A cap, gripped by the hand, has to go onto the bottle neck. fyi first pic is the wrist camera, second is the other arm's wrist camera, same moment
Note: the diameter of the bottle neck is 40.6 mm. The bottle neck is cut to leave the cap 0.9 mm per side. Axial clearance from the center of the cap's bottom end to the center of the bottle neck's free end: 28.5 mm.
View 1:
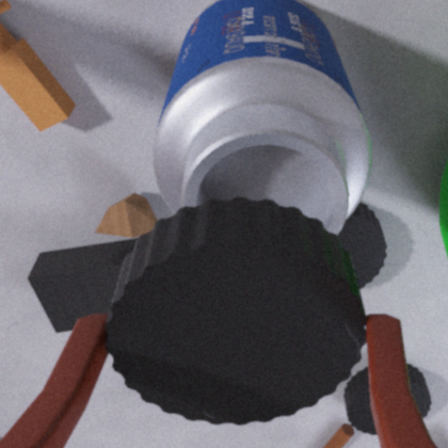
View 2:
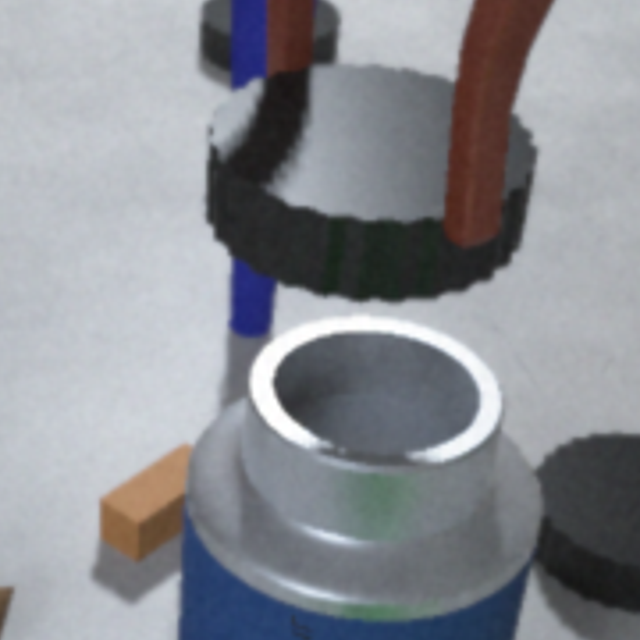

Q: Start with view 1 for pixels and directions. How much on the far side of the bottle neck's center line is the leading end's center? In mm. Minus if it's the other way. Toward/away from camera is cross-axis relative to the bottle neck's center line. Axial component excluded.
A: 2.8

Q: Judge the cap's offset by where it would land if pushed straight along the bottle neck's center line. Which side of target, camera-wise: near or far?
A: Far.

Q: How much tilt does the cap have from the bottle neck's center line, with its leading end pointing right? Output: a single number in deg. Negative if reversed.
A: 0

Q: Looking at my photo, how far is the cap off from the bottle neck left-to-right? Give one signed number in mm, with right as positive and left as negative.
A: -5.9 mm

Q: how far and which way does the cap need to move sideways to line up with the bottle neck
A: 5.9 mm right

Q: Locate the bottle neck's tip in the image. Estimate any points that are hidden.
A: [266, 206]

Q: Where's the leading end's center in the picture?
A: [241, 295]

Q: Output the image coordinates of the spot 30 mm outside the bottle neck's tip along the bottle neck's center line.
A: [270, 289]

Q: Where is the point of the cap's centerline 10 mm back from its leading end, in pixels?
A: [240, 331]

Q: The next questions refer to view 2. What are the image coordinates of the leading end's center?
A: [362, 215]

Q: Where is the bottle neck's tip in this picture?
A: [375, 388]

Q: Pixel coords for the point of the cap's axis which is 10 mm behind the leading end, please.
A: [369, 156]

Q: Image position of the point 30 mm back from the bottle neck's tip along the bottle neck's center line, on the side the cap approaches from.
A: [398, 224]

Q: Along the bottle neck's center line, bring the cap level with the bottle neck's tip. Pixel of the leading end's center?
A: [344, 370]

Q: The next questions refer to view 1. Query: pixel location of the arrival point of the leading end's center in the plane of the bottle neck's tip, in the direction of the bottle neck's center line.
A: [242, 216]

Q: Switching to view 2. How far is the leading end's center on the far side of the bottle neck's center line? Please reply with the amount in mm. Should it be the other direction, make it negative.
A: 3.8
